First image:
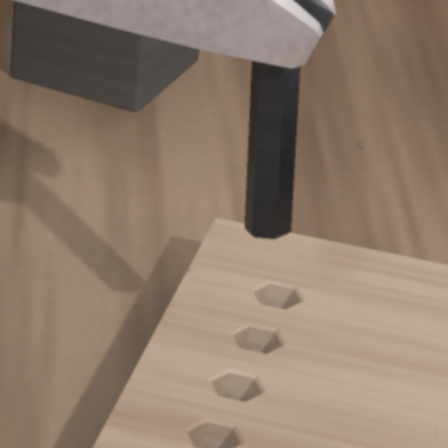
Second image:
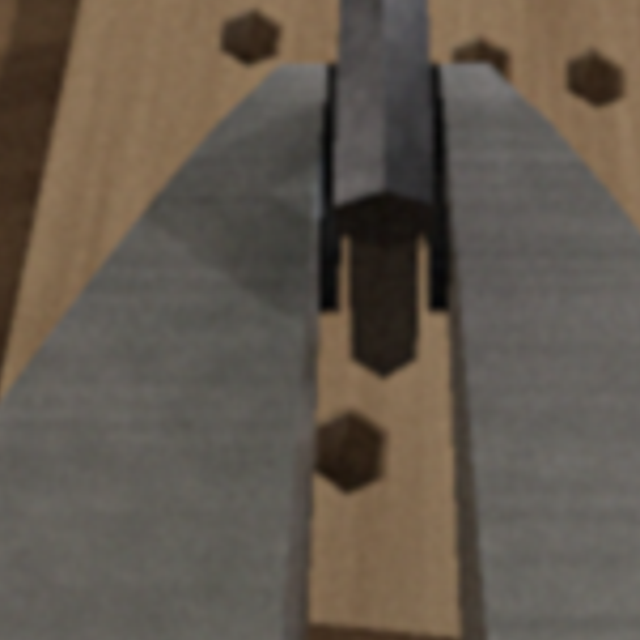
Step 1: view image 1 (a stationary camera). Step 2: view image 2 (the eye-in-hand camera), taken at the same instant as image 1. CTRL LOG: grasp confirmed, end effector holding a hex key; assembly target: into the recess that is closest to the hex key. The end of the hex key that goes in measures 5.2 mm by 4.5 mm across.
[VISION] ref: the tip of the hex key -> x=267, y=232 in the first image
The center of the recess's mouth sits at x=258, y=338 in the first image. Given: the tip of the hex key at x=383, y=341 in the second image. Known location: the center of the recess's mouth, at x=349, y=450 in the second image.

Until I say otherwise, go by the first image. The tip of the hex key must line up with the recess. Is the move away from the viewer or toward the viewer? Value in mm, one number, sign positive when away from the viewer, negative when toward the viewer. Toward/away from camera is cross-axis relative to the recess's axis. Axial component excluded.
0
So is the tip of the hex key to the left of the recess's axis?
yes
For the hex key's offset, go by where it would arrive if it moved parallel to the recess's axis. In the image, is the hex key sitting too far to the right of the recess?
No
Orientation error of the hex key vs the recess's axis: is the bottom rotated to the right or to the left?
right
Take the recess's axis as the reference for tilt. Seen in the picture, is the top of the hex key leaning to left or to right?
left
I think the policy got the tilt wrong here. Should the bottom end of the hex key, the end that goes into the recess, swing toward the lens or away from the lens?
away
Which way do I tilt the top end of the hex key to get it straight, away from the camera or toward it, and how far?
Toward the camera, 9.0 degrees
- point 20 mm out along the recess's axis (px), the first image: x=280, y=185
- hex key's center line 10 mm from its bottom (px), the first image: x=271, y=146
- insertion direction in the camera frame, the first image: [-0.02, 0.81, 0.58]
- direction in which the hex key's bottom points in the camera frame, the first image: [0.03, 0.90, 0.43]
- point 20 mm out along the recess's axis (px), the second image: x=390, y=280
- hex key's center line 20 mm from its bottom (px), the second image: x=383, y=179
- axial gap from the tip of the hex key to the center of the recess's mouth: 14 mm
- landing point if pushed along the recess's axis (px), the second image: x=354, y=459
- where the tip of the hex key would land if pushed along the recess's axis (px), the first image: x=252, y=339
